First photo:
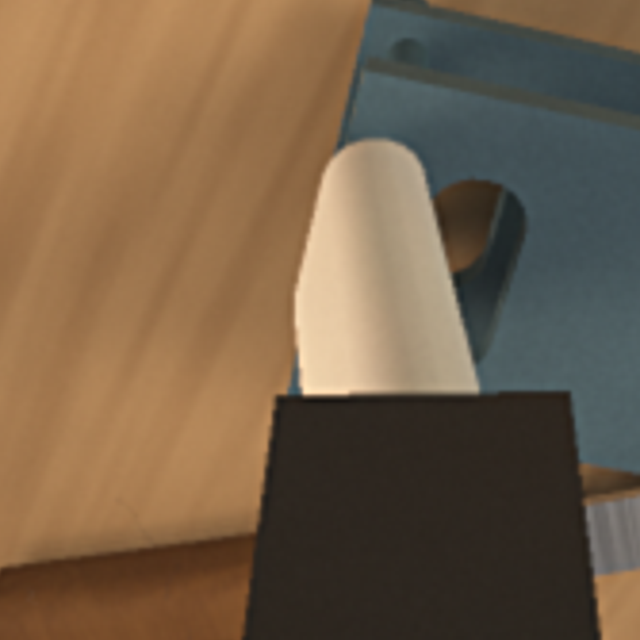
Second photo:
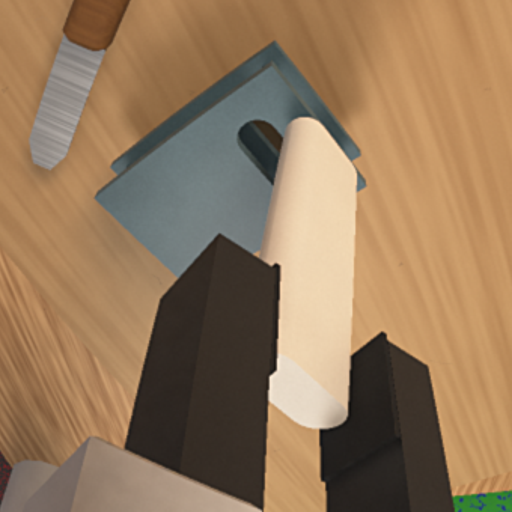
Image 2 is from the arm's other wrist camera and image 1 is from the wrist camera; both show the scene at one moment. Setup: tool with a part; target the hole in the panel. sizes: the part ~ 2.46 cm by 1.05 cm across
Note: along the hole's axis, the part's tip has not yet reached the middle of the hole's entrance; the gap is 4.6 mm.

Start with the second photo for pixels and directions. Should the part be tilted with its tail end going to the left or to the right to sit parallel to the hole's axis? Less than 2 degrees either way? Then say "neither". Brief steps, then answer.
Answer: Leading end at (321, 155)
50 mm back along its center line: (305, 296)
If it were straight, that would be at (328, 280)
The difference has a component of 22.5 px to the left
At about 5.23 px/mm, that's 22.5 / 5.23 = 4.3 mm
Its tail end leans asin(4.3 / 50) = 5° that way, so its leading end points to the right
Answer: Right

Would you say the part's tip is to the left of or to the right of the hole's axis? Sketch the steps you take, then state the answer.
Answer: Leading end at (321, 155), hole at (274, 158)
Gap along the axis ≈ 4.6 mm
Pushed straight in, it lands at (320, 147)
Its miss has a component of 46.5 px to the right
Scale that way ≈ 3.8 px/mm
Offset = 46.5 / 3.8 = 12.2 mm
Answer: Right

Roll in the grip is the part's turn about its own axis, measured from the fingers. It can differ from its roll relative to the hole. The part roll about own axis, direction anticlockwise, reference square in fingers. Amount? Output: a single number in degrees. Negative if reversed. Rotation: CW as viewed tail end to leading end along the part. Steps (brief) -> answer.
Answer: Across its leading end, its midline runs from (304, 164) to (338, 146)
Square in the fingers, that would run from (308, 167) to (334, 142)
So it's rolled about 15° clockwise
Answer: -15

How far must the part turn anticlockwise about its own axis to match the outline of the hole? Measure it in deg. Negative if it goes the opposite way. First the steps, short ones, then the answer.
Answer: Across its leading end, its midline runs from (304, 164) to (338, 146)
Matched to the hole, that would run from (304, 164) to (338, 145)
So it's rolled about 1° clockwise
Answer: 1

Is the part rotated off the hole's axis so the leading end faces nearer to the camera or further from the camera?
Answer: Nearer

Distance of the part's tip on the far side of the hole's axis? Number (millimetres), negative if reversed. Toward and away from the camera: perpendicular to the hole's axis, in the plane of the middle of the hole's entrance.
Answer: -3.4

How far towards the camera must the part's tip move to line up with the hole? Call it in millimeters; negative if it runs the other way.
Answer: -3.4
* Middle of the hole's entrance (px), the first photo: (459, 280)
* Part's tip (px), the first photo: (358, 244)
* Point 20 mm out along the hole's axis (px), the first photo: (462, 388)
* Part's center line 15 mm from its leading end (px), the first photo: (371, 325)
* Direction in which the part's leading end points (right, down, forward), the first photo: [-0.12, -0.50, 0.86]
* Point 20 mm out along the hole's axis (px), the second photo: (271, 197)
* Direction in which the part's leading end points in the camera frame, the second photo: [0.09, -0.69, 0.72]
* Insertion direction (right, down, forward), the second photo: [0.00, -0.63, 0.78]
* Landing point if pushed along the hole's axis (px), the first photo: (360, 222)

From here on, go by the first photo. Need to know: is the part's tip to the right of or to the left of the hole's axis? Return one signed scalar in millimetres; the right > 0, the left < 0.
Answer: -10.7
